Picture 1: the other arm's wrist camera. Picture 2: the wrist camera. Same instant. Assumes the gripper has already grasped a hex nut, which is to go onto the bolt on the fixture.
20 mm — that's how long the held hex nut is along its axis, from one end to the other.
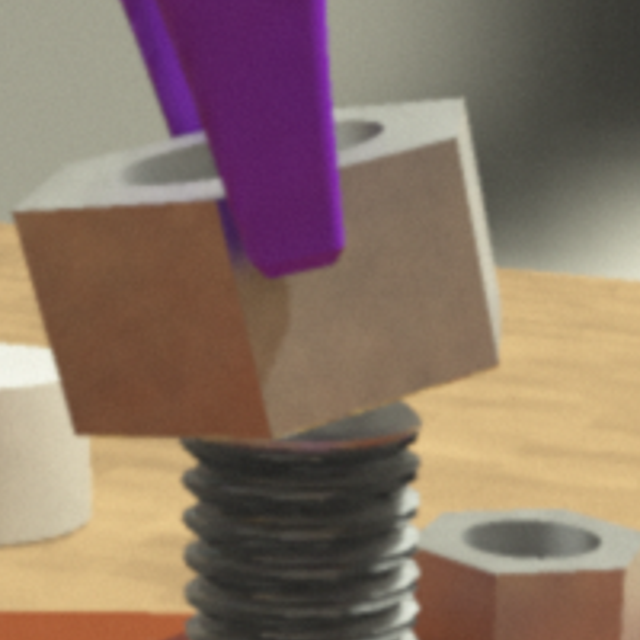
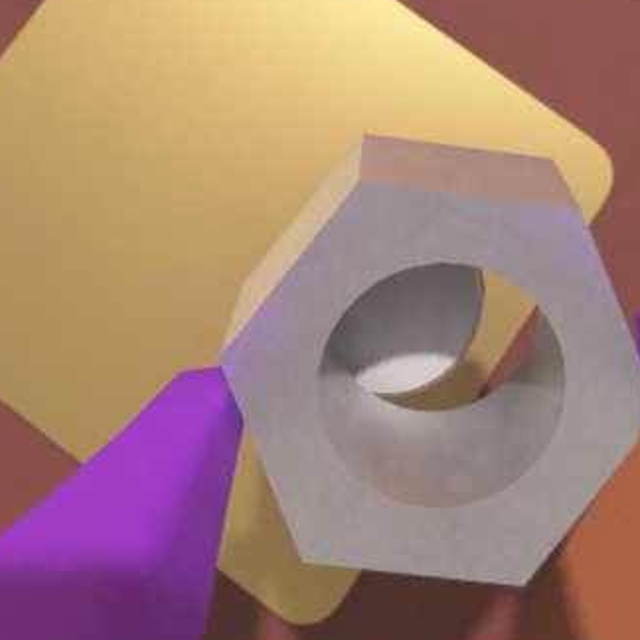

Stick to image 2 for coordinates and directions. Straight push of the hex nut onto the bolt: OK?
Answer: No. Swing the hex nut's back end 3° left and 13° up in the image, pivoting on its leading end. Shift the hex nut 5.6 mm left. Then guide it straight on.
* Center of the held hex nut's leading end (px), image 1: [299, 369]
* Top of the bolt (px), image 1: [301, 408]
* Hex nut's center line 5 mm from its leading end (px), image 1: [287, 318]
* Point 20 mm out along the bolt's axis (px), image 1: [301, 199]
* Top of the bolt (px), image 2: [387, 297]
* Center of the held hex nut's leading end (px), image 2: [433, 307]
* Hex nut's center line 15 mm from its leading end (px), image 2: [439, 362]
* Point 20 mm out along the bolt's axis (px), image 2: [378, 326]
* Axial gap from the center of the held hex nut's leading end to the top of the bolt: 5.0 mm
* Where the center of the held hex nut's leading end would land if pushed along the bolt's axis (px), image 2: [434, 301]
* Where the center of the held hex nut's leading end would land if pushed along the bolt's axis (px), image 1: [299, 421]

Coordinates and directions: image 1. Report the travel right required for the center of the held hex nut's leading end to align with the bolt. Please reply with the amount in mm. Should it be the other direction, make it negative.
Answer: 0.2

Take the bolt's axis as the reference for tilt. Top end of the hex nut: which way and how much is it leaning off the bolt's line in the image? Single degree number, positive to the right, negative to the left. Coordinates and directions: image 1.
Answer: -12°

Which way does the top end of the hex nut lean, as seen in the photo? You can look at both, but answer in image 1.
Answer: Left
